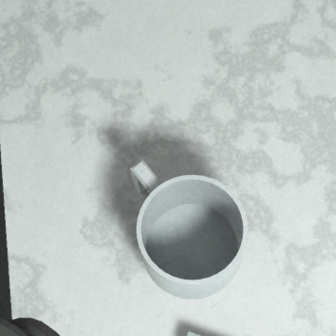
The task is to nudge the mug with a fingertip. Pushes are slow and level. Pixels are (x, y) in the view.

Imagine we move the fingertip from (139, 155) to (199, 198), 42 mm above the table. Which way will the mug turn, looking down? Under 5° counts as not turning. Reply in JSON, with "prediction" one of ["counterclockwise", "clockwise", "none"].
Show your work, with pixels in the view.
In the view, it goes mostly right.
The center of mass is at (187, 235).
The push's line passes above the center of mass.
Pushing right, above the center of mass, turns it clockwise.
Answer: {"prediction": "clockwise"}
